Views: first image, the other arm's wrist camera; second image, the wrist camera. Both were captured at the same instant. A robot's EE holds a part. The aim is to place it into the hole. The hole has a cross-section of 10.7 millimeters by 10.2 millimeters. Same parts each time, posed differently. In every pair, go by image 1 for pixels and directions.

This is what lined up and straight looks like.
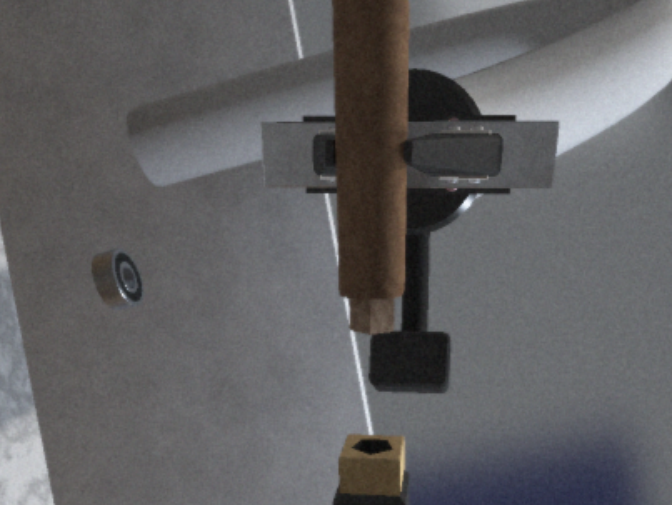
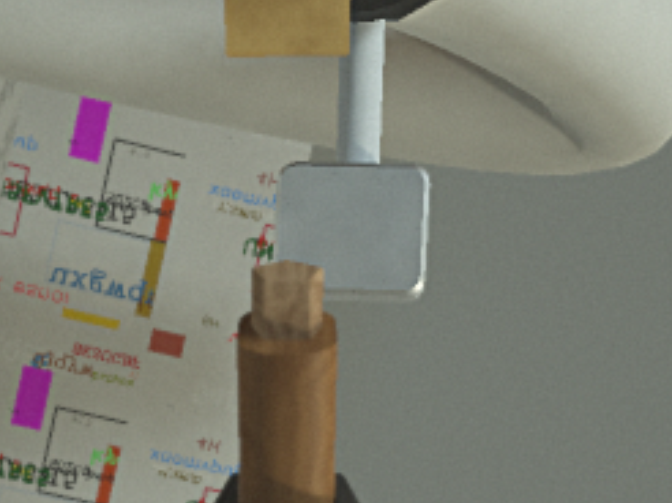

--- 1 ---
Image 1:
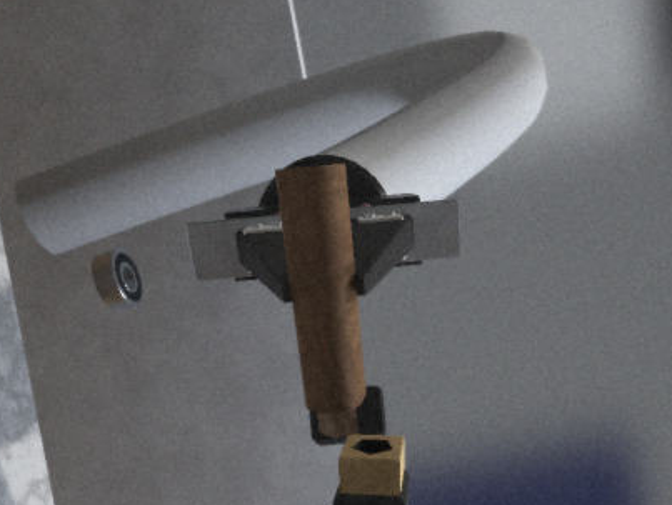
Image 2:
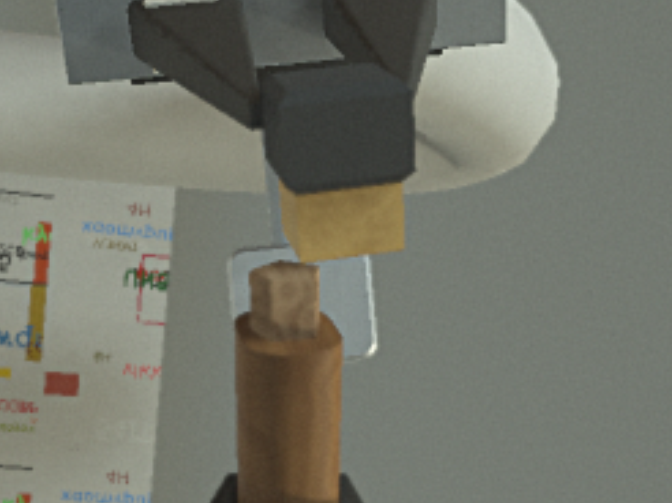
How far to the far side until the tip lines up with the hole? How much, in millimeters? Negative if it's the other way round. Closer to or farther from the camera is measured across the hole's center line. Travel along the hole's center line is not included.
-9.3
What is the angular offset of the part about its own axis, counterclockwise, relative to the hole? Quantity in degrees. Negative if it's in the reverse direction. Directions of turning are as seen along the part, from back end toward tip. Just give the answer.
-3
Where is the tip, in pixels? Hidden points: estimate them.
(340, 431)
